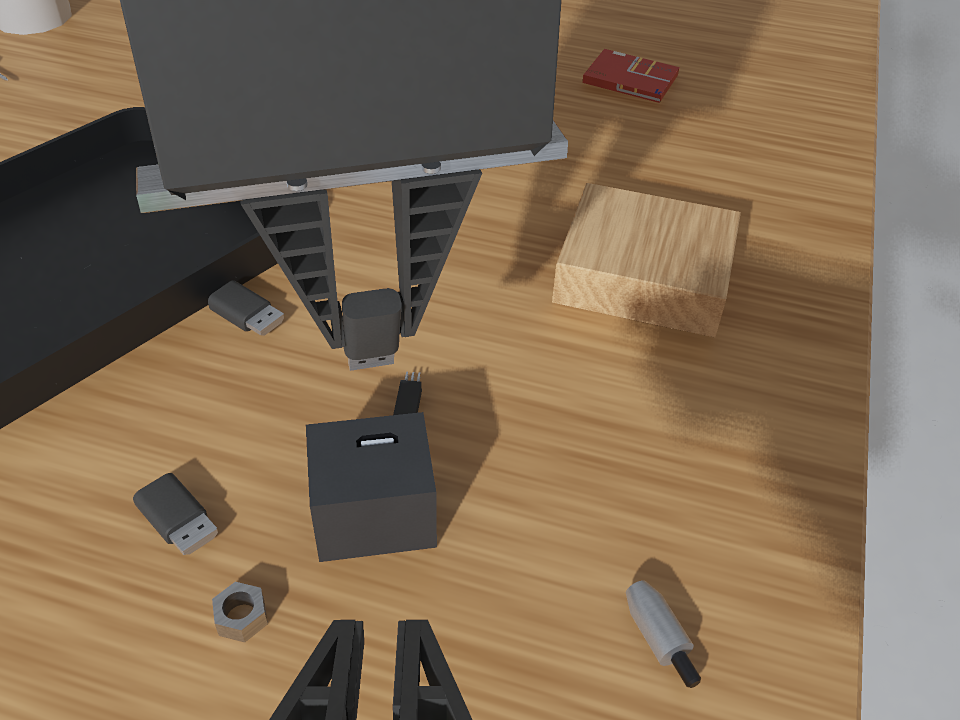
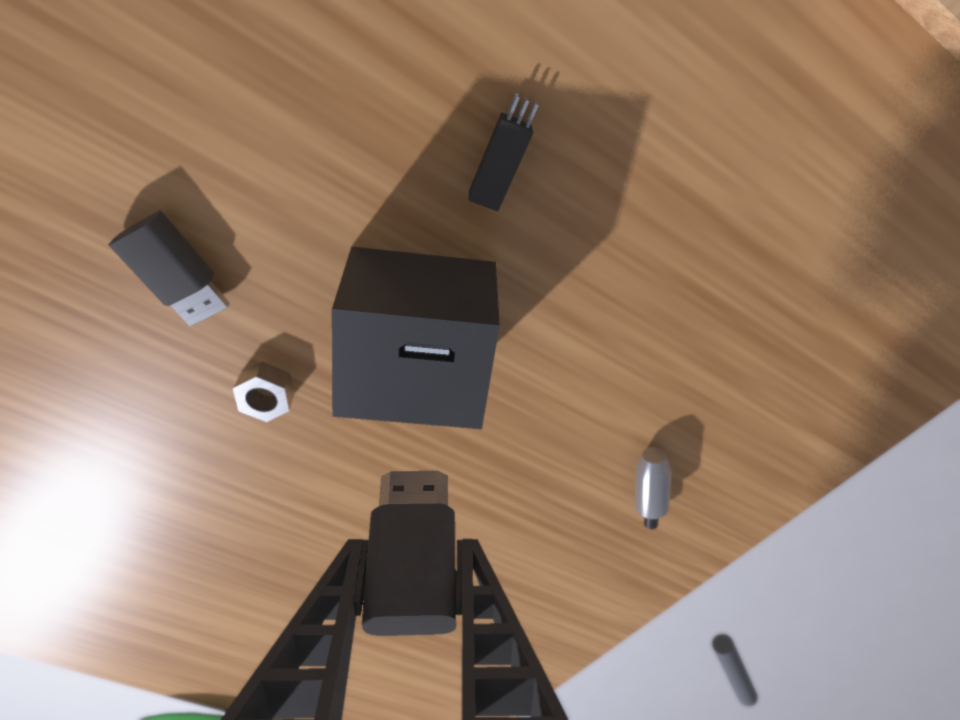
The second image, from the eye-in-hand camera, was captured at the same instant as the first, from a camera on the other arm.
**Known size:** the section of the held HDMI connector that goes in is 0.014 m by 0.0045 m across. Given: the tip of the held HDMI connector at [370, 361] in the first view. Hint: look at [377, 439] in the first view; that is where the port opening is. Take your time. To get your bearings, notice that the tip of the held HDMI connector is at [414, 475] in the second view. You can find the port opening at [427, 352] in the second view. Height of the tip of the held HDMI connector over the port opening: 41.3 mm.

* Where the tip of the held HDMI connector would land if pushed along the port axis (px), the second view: [425, 358]
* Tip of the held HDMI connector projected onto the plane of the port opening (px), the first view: [377, 444]
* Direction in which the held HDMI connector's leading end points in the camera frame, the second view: [-0.04, -0.74, 0.67]
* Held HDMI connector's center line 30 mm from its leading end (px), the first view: [371, 305]
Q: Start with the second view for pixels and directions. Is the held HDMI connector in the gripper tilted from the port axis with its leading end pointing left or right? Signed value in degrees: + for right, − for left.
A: -3
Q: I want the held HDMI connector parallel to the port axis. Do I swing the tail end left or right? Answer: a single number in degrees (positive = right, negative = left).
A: -3
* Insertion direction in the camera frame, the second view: [-0.01, -0.59, 0.81]
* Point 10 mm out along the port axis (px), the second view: [424, 376]
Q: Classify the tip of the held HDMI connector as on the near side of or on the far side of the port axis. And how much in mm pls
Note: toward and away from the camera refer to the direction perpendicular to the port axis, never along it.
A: Far side, 2.2 mm
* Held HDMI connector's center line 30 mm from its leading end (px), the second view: [409, 619]
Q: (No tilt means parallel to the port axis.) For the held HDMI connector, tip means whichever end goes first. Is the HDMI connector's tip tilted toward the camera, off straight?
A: Yes.
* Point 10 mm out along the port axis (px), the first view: [375, 420]
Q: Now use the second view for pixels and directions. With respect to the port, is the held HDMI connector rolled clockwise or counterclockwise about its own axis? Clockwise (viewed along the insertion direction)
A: Counterclockwise
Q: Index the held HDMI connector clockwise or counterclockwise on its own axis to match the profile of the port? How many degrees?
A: Clockwise, 6°
